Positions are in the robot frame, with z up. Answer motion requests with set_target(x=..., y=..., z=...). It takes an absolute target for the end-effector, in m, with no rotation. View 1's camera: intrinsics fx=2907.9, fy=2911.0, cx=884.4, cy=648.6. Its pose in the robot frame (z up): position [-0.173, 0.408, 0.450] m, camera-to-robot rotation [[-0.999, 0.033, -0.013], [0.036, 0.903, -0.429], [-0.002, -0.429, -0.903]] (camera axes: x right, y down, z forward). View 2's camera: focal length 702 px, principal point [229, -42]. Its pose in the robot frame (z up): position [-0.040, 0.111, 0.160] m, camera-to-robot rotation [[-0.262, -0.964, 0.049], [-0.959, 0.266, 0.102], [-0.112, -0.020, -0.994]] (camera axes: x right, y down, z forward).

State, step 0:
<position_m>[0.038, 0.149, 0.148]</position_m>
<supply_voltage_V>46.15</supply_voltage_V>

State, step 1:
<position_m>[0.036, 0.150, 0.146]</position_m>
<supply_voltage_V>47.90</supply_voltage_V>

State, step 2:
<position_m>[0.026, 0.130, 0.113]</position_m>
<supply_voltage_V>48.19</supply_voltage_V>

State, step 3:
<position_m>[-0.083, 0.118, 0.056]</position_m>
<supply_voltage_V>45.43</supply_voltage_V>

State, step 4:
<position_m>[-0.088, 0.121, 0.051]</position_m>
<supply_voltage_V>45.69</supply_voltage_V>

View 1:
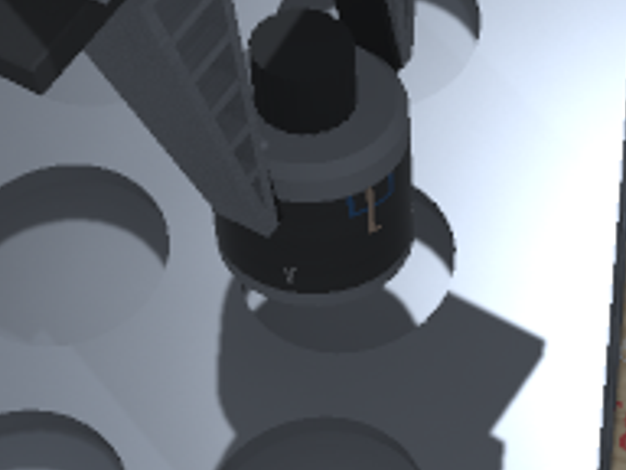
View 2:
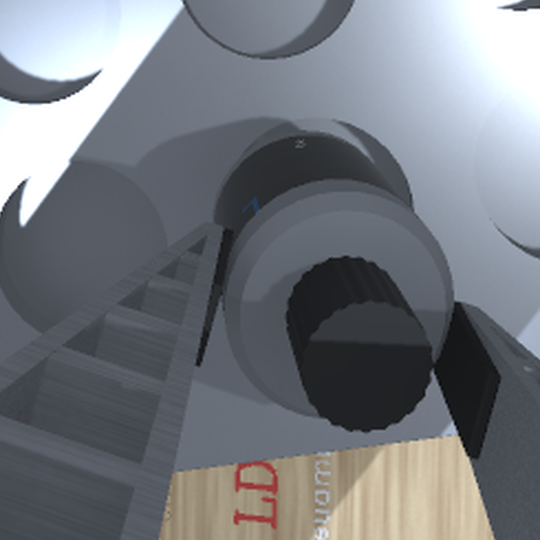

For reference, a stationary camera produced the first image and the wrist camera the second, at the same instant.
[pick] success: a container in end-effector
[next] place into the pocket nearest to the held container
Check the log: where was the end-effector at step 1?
[0.036, 0.150, 0.146]
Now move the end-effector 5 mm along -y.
set_target(x=-0.088, y=0.116, z=0.051)
